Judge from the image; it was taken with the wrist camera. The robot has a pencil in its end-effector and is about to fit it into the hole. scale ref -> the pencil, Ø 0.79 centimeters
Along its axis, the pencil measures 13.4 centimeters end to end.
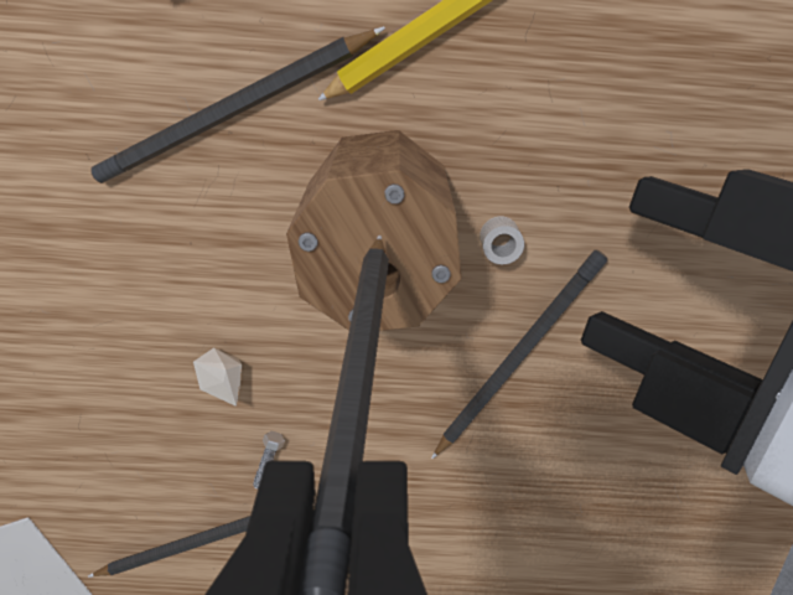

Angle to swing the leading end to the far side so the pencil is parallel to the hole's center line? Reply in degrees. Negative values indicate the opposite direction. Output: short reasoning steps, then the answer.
If it were straight, the pencil would be seen about 20° from end-on
It's seen about 26° from end-on
Its rear end leans 26 - 20 = 6° to the far side, so its leading end points to the near side
So: 6

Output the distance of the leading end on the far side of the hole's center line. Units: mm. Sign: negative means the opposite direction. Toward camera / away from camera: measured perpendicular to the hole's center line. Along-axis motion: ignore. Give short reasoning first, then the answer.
Leading end at (379, 236), hole at (380, 280)
Gap along the axis ≈ 6.2 mm
Pushed straight in, it lands at (380, 230)
Its miss has a component of 50.0 px to the near side
Scale that way ≈ 2.73 px/mm
Offset = 50.0 / 2.73 = 18.3 mm
So: -18.3

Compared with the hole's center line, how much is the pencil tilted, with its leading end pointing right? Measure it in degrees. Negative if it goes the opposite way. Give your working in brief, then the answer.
Leading end at (379, 236)
50 mm back along its center line: (366, 319)
If it were straight, that would be at (375, 301)
The difference has a component of 8.1 px left
At about 3.81 px/mm, that's 8.1 / 3.81 = 2.1 mm
Its rear end leans asin(2.1 / 50) = 2° that way, so its leading end points right
So: 2

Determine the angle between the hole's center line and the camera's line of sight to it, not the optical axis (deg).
24

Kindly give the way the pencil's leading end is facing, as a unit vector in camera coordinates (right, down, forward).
[0.05, -0.53, 0.84]

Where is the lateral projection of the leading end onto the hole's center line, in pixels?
(379, 287)
